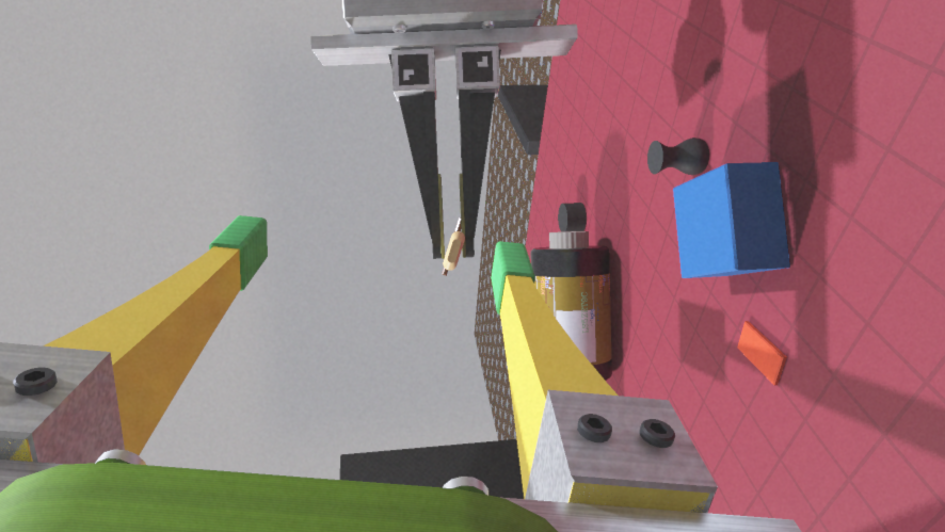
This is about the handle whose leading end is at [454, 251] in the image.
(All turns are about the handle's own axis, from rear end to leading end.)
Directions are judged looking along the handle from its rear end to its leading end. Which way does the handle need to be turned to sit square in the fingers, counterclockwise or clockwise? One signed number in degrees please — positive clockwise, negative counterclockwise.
20
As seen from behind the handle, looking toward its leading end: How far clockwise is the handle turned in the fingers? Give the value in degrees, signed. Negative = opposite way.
-20
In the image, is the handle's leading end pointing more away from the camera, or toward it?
Toward
